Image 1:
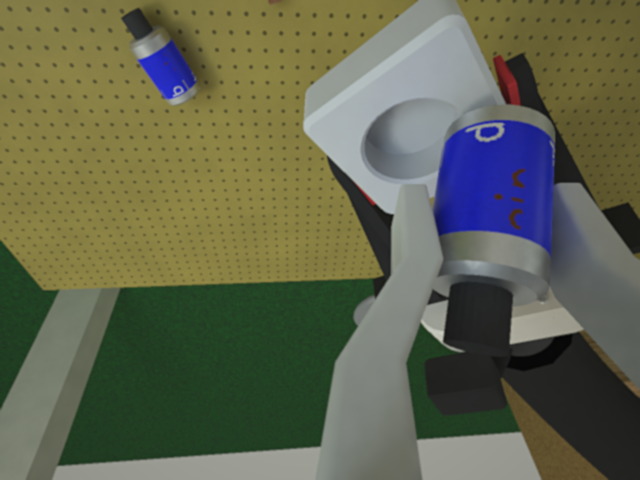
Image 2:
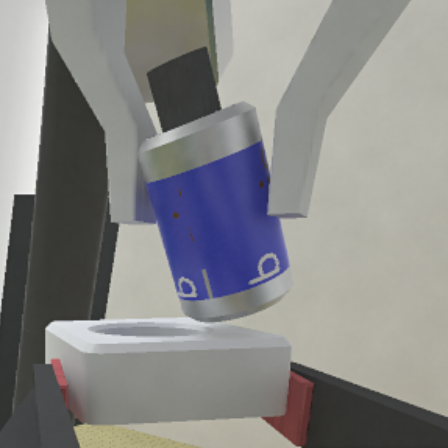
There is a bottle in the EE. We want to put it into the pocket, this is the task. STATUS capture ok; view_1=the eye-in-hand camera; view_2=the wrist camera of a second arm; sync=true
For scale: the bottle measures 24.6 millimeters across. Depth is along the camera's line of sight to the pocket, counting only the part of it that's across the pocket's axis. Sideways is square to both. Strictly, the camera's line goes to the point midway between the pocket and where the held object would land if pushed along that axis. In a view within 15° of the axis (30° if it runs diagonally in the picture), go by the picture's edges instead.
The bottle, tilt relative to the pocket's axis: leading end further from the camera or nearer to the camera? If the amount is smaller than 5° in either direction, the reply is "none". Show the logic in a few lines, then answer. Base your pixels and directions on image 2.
If it were straight, the bottle would be seen about 86° from end-on
It's seen about 73° from end-on
Its tail end leans 86 - 73 = 13° nearer to the camera, so its leading end points further from the camera
Answer: Further
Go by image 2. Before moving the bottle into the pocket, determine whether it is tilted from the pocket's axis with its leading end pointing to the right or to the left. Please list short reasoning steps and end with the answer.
Leading end at [238, 304]
50 mm back along its center line: [180, 77]
If it were straight, that would be at [254, 66]
The difference has a component of 75.4 px to the left
At about 5.08 px/mm, that's 75.4 / 5.08 = 14.8 mm
Its tail end leans asin(14.8 / 50) = 17° that way, so its leading end points to the right
Answer: Right
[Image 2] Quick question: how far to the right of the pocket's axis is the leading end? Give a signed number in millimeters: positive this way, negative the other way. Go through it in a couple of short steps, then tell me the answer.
Leading end at [238, 304], pocket at [149, 328]
Gap along the axis ≈ 5.7 mm
Pushed straight in, it lands at [236, 328]
Its miss has a component of 86.8 px to the right
Scale that way ≈ 4.4 px/mm
Offset = 86.8 / 4.4 = 19.7 mm
Answer: 19.7
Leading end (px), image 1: [496, 134]
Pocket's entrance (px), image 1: [413, 146]
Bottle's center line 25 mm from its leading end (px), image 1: [487, 223]
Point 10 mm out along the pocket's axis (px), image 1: [418, 170]
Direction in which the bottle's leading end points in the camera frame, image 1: [0.25, -0.91, 0.34]
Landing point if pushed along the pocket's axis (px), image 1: [490, 120]
